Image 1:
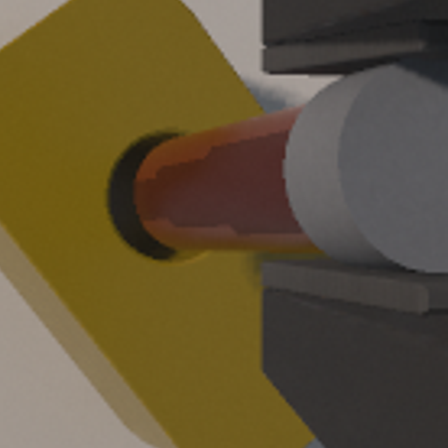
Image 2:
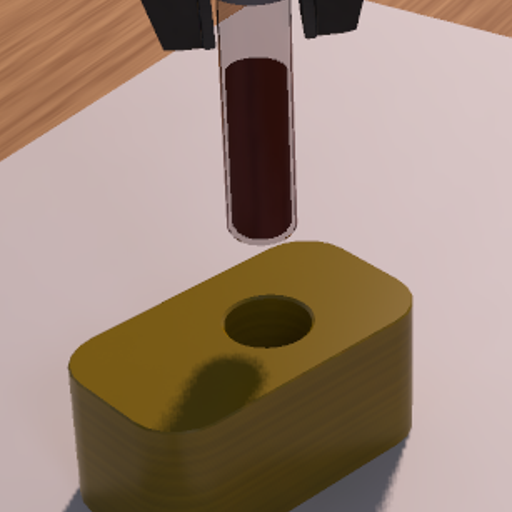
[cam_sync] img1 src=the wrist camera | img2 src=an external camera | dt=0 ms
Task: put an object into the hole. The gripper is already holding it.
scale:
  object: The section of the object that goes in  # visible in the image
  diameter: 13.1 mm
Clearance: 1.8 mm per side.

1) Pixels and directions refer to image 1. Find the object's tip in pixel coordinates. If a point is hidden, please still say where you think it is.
(187, 193)
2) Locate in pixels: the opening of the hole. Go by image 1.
(173, 197)
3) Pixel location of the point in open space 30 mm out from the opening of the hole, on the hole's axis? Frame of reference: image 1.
(255, 187)
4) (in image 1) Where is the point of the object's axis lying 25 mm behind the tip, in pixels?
(265, 184)
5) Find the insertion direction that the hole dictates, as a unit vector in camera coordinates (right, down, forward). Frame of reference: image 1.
[-0.39, 0.06, 0.92]
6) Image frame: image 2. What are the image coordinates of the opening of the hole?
(268, 320)
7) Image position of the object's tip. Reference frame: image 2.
(262, 228)
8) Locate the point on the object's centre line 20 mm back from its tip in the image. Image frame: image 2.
(258, 134)
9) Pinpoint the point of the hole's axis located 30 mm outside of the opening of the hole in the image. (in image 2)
(262, 183)
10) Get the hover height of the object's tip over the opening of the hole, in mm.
18.0
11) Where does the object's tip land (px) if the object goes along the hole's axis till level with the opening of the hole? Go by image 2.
(265, 309)
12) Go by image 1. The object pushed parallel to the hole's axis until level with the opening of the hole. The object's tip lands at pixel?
(144, 199)
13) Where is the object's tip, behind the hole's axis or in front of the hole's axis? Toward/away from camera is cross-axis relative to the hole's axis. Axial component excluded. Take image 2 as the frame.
Behind
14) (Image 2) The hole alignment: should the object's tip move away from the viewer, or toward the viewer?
Toward
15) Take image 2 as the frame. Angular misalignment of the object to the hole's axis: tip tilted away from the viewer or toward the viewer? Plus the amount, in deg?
0 degrees
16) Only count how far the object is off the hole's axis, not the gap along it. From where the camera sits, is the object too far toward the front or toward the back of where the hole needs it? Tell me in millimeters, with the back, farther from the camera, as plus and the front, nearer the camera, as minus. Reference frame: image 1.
-3.8 mm
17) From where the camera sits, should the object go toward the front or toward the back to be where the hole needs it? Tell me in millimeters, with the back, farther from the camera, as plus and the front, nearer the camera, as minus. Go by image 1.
+3.8 mm
